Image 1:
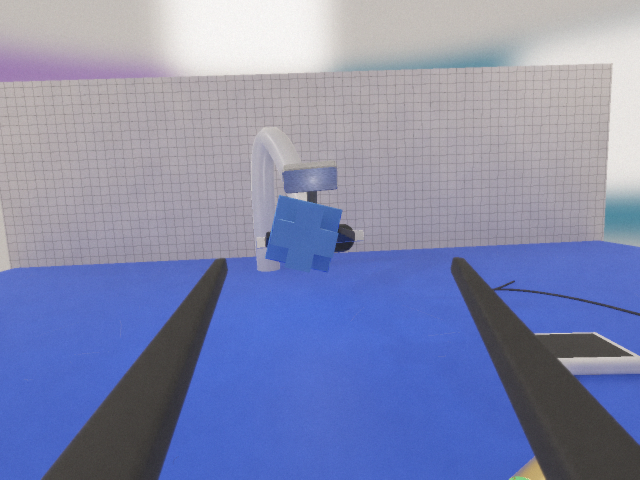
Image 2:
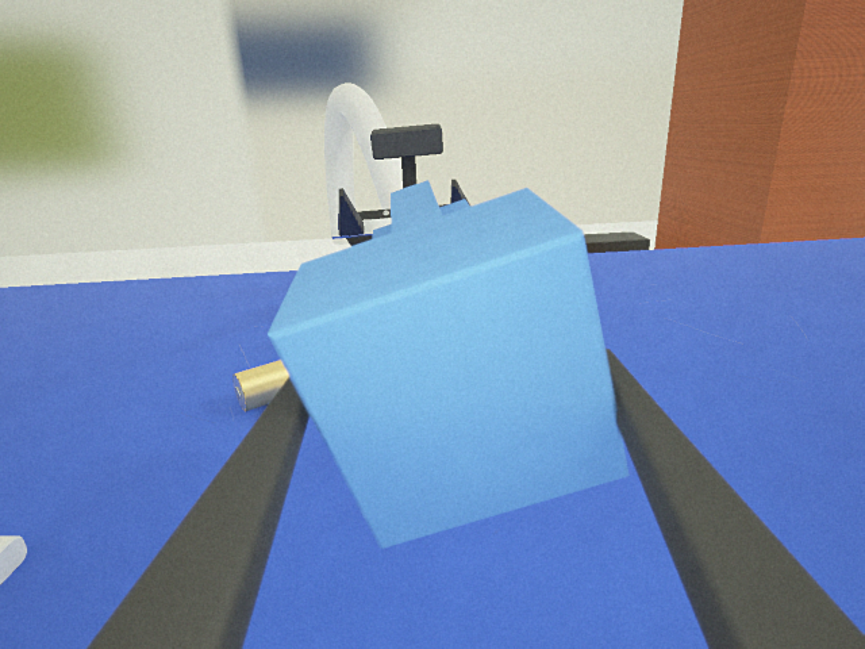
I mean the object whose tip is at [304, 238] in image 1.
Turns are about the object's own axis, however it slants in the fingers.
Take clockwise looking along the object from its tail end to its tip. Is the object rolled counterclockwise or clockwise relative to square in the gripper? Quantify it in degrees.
counterclockwise, 17 deg
